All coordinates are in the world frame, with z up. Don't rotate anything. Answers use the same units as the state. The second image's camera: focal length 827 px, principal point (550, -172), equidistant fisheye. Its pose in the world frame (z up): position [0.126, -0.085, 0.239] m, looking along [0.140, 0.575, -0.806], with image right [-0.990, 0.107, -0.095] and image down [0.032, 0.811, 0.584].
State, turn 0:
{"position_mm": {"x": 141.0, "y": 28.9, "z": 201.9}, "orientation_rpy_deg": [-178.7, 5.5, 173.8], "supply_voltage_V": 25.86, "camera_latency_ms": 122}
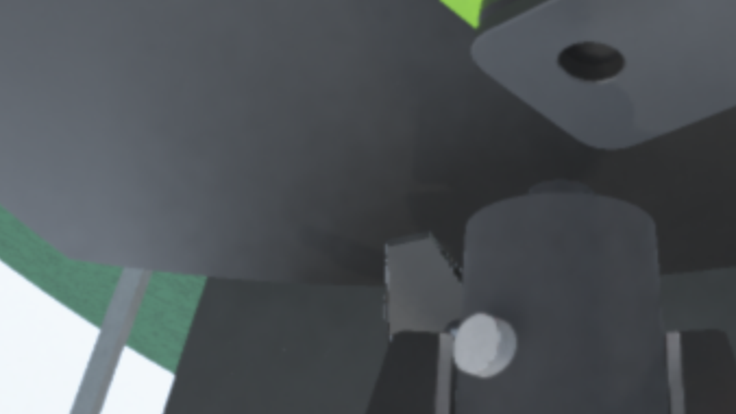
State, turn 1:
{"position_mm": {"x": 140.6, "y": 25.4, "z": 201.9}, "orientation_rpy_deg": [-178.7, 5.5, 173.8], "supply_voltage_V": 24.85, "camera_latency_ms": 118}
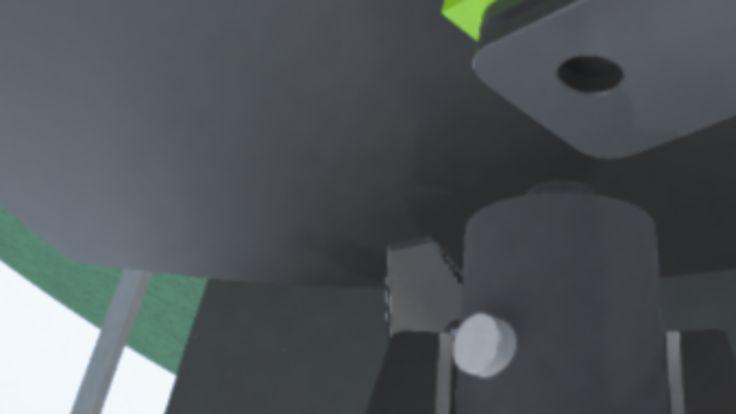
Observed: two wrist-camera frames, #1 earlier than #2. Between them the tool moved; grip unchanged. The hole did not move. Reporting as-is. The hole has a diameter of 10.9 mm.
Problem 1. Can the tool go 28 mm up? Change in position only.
{"x": 0.0, "y": 0.0, "z": 28.0}
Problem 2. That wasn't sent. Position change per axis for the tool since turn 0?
{"x": -0.4, "y": -3.5, "z": 0.0}
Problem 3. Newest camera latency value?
118 ms
